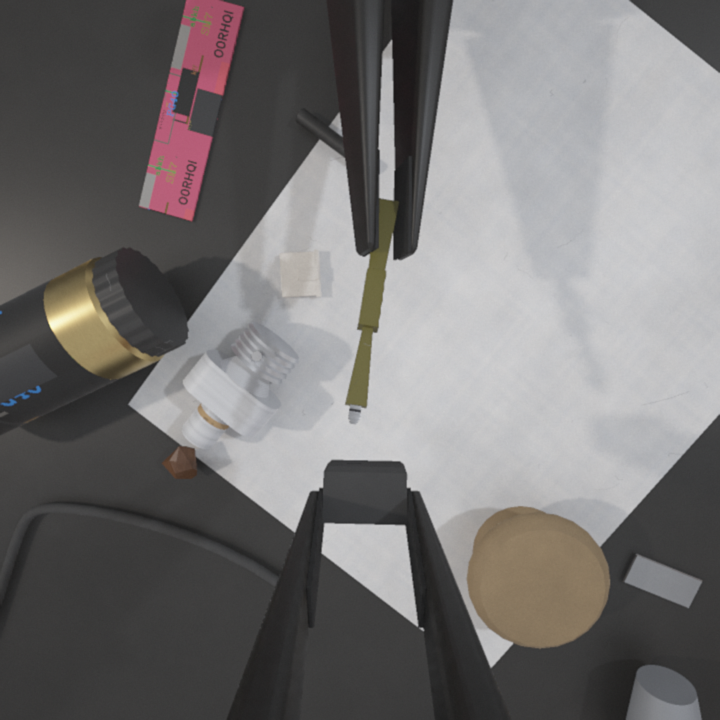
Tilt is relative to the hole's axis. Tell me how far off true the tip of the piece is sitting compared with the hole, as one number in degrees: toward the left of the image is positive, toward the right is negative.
8°

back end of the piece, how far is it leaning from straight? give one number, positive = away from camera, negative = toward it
+17°

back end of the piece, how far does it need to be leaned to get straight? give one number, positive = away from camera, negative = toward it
-17°

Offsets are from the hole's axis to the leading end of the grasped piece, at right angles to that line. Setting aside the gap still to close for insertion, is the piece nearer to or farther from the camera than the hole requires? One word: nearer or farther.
farther
